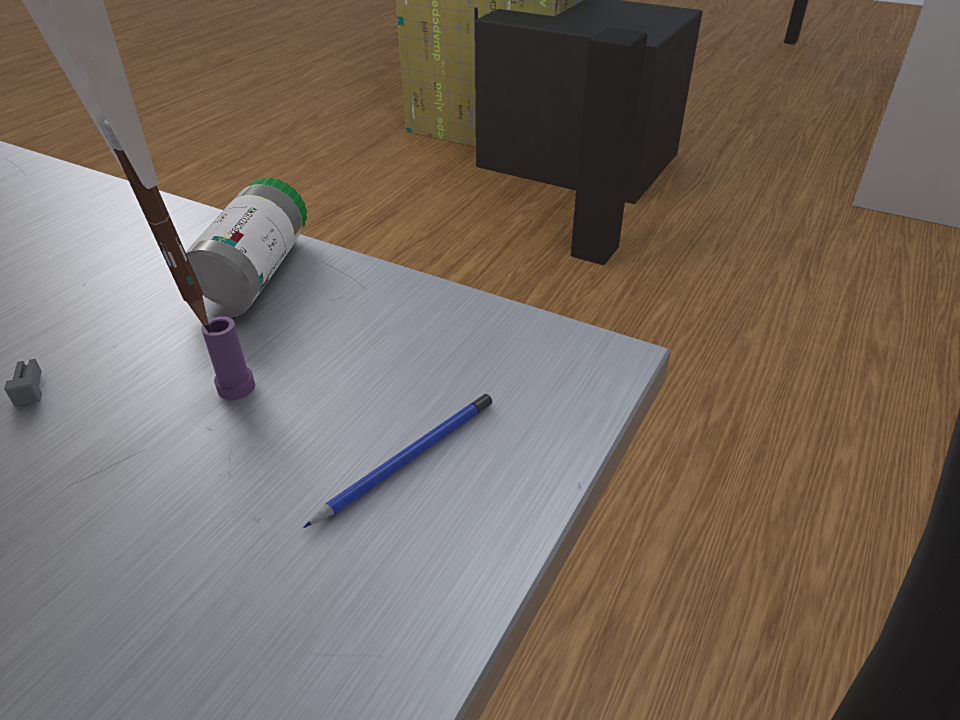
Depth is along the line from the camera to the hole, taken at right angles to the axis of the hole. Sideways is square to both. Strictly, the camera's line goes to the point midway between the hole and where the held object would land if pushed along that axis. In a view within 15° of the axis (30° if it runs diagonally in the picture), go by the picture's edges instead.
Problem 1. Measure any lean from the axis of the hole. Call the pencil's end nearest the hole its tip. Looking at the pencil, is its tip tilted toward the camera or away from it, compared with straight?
away

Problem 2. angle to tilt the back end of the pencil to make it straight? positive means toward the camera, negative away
-2.3°

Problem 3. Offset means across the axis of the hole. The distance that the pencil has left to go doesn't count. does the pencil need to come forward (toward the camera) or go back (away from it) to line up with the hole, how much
back, 4.2 mm

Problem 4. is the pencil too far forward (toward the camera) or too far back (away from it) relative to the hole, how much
too far forward, 4.2 mm

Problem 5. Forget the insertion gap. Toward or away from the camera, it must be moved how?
Away from the camera

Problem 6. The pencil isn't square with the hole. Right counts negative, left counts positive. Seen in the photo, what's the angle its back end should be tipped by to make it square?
-5.2°

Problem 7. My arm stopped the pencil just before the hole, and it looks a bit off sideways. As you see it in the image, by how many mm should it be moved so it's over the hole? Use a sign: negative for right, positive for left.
-5.1 mm
